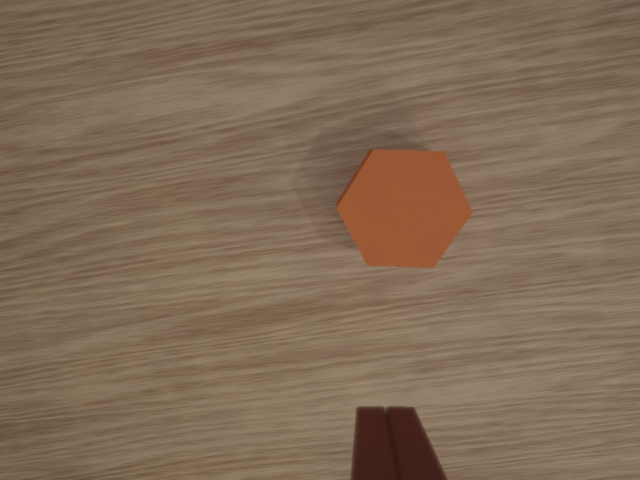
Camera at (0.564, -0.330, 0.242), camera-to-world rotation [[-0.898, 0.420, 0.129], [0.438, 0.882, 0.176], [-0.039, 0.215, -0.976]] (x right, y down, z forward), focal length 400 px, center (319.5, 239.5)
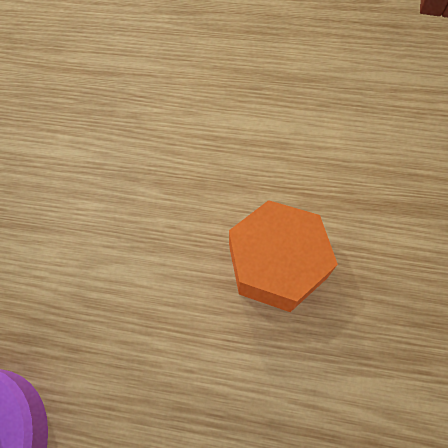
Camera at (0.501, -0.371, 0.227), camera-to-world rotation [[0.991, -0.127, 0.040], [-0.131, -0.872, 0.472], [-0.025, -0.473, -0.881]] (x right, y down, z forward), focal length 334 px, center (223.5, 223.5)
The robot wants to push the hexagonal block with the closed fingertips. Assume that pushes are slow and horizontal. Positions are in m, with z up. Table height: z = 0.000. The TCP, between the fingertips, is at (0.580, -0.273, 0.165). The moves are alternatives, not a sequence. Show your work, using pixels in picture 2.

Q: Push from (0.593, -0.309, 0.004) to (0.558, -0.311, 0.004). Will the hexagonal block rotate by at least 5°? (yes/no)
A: Center of mass: (279, 255)
Path: (353, 281) to (304, 291)
Looking along the push, its line passes 0.026 m left of the center of mass.
Pushing on the left turns it clockwise.
Answer: yes

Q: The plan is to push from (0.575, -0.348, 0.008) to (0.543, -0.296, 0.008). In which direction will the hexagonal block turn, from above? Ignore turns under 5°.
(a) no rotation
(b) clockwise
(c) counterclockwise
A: Center of mass: (279, 255)
Path: (347, 344) to (278, 271)
Looking along the push, its line passes 0.006 m left of the center of mass.
Pushing on the left turns it clockwise.
Answer: b

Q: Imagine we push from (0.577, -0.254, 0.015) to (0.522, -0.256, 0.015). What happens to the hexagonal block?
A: Center of mass: (279, 255)
Path: (313, 208) to (240, 220)
Looking along the push, its line passes 0.031 m right of the center of mass.
Pushing on the right turns it counterclockwise.
Answer: It slides, and turns counterclockwise by about 25° (seen from above).

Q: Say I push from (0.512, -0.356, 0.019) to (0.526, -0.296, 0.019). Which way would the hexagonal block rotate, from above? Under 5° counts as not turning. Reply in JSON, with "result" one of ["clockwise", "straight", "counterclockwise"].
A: Center of mass: (279, 255)
Path: (250, 371) to (254, 268)
Looking along the push, its line passes 0.017 m left of the center of mass.
Pushing on the left turns it clockwise.
Answer: {"result": "clockwise"}

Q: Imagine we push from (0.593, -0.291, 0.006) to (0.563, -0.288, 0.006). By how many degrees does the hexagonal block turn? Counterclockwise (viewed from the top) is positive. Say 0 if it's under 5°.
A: Center of mass: (279, 255)
Path: (346, 256) to (304, 258)
The line of the push goes through the center of mass.
That leaves almost no lever to turn it.
Answer: 0

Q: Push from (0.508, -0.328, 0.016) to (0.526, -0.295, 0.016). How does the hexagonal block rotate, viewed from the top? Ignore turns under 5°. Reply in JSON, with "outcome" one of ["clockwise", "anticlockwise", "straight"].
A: Center of mass: (279, 255)
Path: (235, 323) to (254, 268)
Looking along the push, its line passes 0.013 m left of the center of mass.
Pushing on the left turns it clockwise.
Answer: {"outcome": "clockwise"}

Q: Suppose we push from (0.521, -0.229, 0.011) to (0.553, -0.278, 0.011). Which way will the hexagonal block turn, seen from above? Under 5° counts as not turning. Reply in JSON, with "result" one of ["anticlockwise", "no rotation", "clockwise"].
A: Center of mass: (279, 255)
Path: (233, 192) to (287, 244)
Looking along the push, its line passes 0.011 m left of the center of mass.
Pushing on the left turns it clockwise.
Answer: {"result": "clockwise"}
